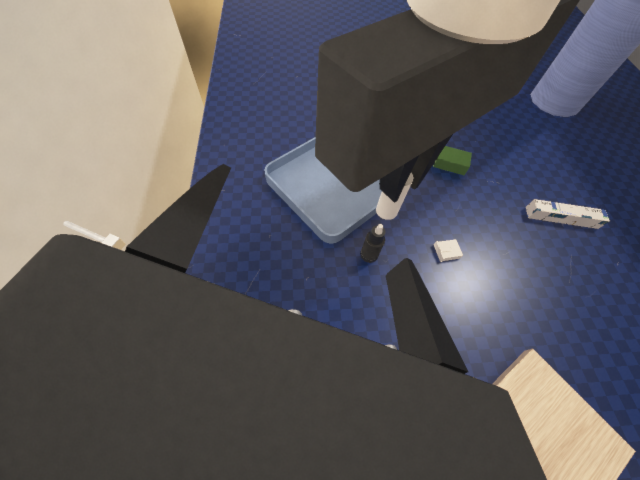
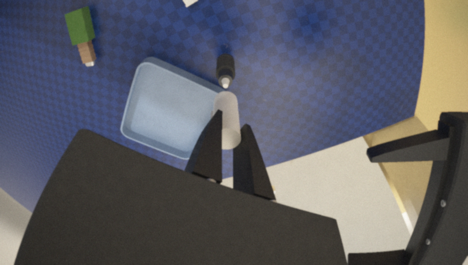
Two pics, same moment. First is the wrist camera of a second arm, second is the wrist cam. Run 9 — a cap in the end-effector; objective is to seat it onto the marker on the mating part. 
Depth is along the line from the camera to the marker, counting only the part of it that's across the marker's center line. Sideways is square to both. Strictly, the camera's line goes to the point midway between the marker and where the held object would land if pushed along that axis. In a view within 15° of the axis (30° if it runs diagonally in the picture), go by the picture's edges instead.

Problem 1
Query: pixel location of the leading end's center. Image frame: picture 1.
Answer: (386, 210)

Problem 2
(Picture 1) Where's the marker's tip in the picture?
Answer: (380, 226)

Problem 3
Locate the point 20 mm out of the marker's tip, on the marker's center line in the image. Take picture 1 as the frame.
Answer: (385, 213)

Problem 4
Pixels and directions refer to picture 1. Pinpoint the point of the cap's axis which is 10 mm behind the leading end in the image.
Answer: (389, 204)

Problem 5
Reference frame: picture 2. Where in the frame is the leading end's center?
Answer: (225, 100)

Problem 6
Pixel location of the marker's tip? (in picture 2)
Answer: (225, 85)

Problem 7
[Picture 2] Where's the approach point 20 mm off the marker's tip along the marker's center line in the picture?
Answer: (225, 97)

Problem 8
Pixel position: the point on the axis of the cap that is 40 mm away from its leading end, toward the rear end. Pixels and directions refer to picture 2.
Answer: (226, 134)

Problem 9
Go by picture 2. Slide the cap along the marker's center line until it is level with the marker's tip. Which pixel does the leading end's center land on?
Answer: (225, 86)

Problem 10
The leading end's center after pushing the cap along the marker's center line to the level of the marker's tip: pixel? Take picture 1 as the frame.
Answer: (380, 226)

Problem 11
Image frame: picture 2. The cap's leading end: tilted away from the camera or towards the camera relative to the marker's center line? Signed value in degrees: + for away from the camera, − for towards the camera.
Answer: 0
